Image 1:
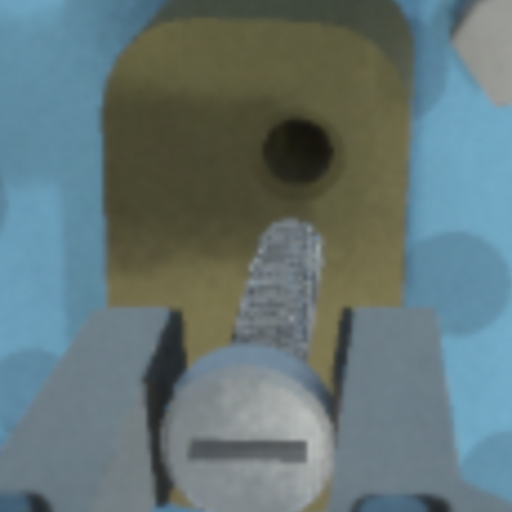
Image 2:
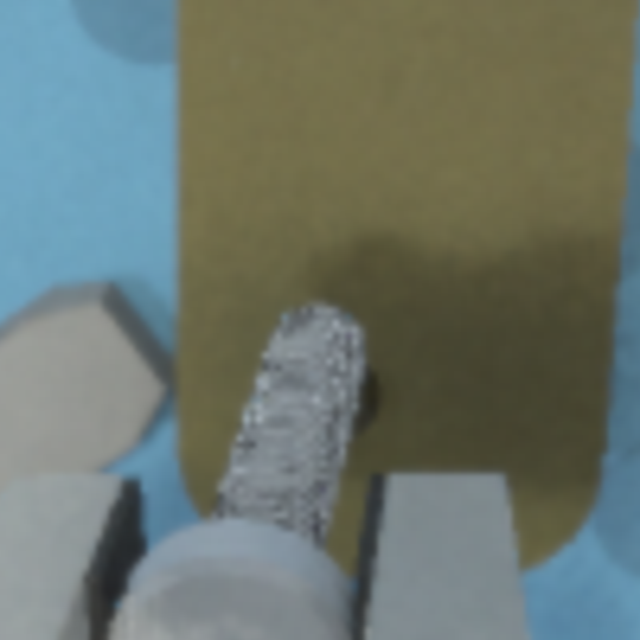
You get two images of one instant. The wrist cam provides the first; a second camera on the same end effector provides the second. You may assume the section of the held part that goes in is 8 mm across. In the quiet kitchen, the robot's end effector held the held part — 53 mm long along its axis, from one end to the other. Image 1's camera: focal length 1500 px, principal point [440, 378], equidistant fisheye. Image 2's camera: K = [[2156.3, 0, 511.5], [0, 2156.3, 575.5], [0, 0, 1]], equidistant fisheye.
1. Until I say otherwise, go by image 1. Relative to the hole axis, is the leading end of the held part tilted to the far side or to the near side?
far side
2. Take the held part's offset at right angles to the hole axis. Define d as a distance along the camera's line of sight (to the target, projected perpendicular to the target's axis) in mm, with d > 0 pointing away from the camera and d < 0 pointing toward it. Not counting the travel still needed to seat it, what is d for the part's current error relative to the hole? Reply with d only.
8
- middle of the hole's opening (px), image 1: [296, 156]
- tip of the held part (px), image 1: [291, 250]
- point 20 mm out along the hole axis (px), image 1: [280, 209]
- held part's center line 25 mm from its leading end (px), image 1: [273, 329]
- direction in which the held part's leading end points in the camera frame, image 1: [-0.02, -0.40, 0.92]
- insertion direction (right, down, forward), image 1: [0.00, -0.43, 0.90]
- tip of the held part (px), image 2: [318, 347]
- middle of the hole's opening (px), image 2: [330, 403]
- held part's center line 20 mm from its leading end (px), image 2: [290, 448]
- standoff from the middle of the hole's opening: 10 mm
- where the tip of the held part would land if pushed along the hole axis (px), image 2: [327, 309]
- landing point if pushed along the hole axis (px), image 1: [298, 222]
